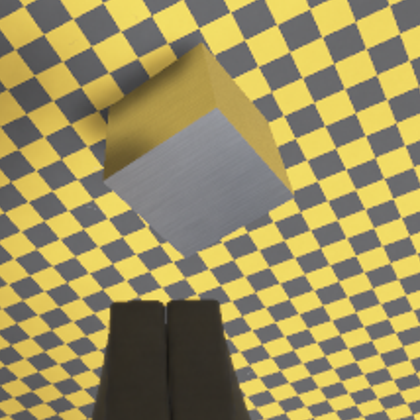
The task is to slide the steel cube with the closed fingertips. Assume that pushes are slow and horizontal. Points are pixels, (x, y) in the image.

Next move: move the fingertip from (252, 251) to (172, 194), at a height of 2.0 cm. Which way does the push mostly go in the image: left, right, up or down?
left

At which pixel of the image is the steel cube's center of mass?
(194, 148)

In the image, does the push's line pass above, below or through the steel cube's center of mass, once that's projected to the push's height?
Below it

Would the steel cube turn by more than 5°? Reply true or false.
true
